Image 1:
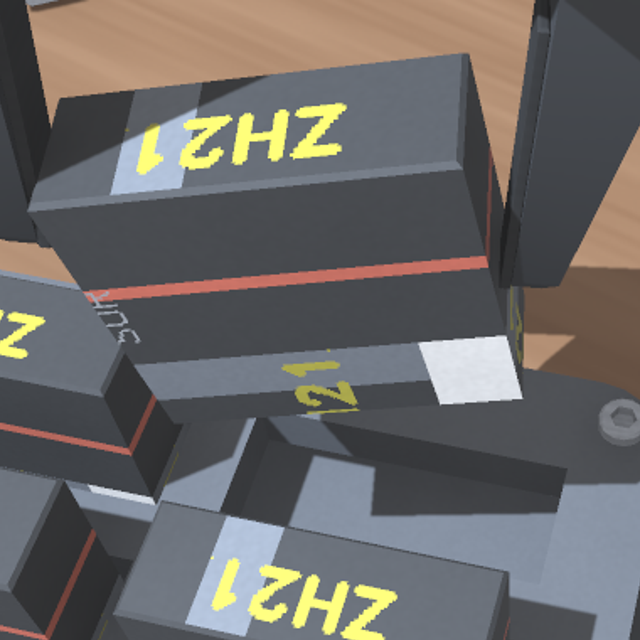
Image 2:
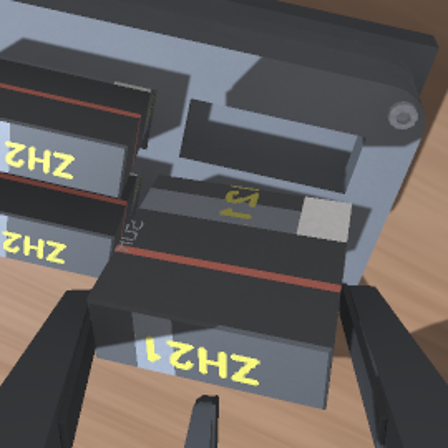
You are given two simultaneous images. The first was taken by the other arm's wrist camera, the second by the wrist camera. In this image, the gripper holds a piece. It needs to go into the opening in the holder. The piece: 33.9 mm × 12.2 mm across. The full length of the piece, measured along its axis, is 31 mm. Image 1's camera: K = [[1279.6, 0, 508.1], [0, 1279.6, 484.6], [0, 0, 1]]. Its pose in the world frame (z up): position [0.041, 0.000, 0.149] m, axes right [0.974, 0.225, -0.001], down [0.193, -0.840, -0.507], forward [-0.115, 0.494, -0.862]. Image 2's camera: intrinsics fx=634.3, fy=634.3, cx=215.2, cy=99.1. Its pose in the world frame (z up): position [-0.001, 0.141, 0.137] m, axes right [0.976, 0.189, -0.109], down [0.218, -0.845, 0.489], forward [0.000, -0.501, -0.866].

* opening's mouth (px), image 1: (394, 492)
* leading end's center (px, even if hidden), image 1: (351, 361)
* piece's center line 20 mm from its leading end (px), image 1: (289, 222)
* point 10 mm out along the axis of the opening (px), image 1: (386, 445)
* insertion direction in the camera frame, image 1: [0.00, 0.51, 0.86]
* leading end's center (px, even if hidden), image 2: (251, 214)
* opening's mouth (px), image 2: (269, 147)
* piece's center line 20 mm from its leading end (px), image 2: (223, 297)
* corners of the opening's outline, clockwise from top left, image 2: (190, 98), (366, 137), (344, 194), (178, 157)
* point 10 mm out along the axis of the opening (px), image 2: (268, 175)
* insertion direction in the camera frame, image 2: [0.11, -0.49, 0.87]
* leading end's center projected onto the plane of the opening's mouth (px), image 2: (258, 142)
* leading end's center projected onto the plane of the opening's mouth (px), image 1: (373, 483)
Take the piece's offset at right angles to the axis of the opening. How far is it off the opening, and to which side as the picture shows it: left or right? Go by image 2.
2.4 mm to the left
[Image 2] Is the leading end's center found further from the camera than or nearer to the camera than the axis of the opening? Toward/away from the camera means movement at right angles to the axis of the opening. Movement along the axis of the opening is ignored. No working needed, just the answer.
nearer
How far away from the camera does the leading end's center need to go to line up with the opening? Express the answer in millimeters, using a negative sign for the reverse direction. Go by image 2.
1.0
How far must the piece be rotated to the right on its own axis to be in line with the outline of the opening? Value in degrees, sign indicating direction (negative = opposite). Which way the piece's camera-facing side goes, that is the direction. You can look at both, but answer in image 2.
12
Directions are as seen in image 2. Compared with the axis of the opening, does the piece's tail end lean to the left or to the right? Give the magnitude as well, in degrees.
left, 9°
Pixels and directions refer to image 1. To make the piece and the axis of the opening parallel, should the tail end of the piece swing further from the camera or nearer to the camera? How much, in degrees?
nearer, 2°
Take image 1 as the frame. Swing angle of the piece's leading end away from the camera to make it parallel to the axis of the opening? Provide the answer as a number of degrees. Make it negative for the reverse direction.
2
